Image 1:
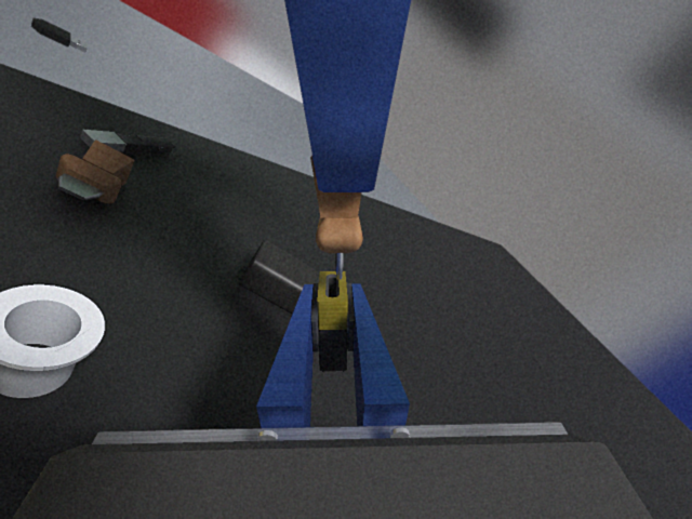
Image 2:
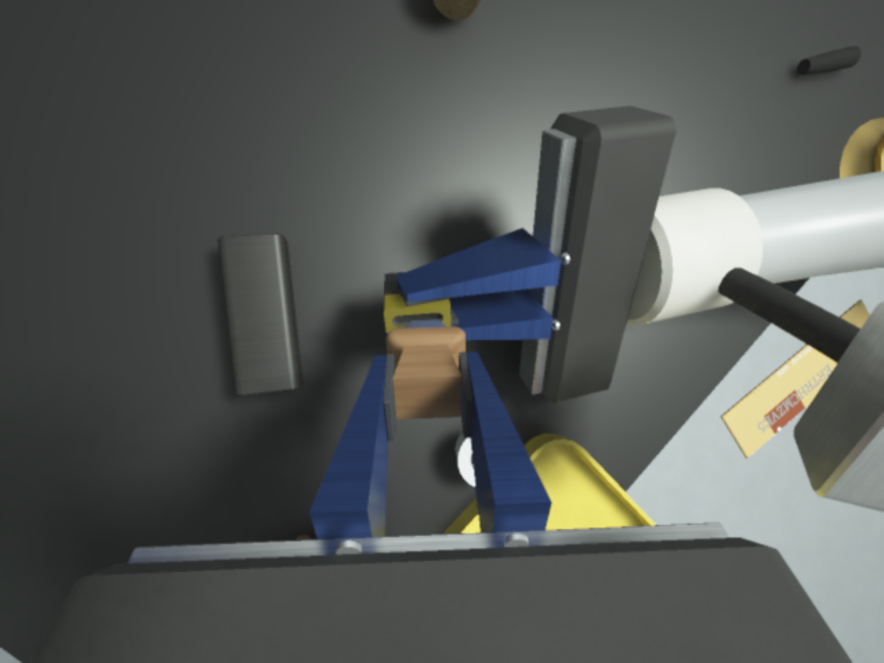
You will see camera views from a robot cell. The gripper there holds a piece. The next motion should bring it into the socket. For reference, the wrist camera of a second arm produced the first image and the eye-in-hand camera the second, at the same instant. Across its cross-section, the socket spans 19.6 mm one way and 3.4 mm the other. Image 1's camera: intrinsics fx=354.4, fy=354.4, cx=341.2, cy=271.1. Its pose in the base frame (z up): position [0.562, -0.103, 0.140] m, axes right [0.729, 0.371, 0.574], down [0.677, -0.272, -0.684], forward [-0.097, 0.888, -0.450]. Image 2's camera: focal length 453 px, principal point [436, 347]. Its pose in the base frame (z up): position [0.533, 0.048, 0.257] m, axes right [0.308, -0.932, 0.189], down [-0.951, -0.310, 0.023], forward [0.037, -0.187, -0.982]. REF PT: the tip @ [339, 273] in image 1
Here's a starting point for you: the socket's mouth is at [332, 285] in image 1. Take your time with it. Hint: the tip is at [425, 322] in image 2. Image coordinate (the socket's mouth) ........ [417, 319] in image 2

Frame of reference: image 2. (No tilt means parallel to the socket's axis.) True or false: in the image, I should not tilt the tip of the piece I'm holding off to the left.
False
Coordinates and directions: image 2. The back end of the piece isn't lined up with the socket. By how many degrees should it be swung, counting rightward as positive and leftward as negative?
+3°
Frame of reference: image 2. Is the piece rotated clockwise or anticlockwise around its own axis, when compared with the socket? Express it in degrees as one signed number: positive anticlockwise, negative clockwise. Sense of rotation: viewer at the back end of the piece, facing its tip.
-2
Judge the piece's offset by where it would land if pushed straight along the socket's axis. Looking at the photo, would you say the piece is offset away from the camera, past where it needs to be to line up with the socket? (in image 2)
No
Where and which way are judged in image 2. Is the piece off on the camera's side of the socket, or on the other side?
the camera's side
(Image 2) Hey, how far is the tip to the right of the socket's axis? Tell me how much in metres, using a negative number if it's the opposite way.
0.0029
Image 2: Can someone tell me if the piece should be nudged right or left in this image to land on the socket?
It should be nudged left.
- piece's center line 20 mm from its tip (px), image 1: [339, 223]
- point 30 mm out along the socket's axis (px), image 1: [331, 213]
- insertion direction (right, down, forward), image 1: [0.00, 0.91, 0.41]
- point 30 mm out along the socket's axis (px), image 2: [422, 364]
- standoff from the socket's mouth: 0.0064 m
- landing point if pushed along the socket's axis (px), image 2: [424, 313]
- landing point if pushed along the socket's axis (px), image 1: [339, 288]
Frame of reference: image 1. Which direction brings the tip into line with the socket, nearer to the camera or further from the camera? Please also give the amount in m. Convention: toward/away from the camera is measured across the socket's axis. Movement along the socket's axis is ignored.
0.0029 m further
